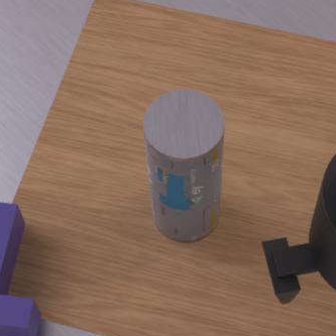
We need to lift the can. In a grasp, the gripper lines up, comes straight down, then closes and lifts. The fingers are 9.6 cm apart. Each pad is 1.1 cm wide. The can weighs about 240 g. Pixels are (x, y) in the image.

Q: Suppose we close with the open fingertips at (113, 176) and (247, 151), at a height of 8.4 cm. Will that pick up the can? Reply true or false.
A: true
